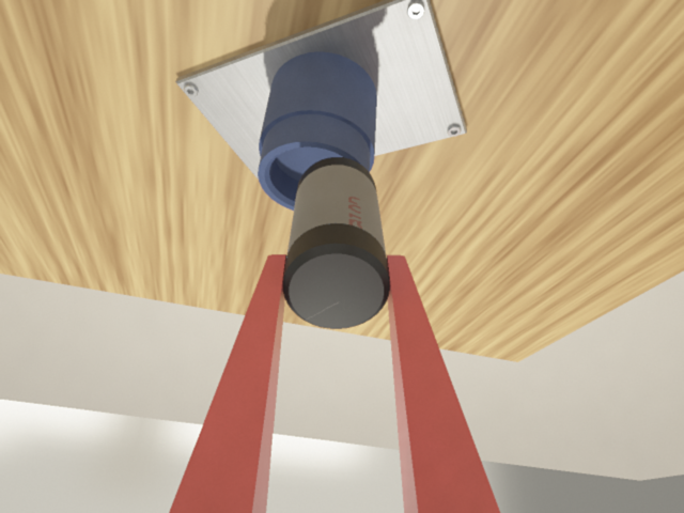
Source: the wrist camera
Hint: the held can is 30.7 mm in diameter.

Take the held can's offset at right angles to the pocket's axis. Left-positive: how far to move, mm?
10.0 mm
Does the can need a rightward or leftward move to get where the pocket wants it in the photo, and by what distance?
Leftward, 10.0 mm
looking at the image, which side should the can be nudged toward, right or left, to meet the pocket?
left
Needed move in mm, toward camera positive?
-10.6 mm
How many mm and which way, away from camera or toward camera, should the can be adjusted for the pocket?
10.6 mm away from the camera.
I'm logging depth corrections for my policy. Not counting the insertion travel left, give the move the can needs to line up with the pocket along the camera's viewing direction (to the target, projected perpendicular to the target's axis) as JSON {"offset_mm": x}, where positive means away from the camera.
{"offset_mm": 10.6}
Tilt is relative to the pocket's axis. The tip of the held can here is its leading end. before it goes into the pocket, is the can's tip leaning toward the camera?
no
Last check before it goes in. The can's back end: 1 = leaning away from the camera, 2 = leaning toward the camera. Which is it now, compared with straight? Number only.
2
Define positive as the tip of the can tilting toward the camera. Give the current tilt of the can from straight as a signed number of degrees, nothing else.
-25
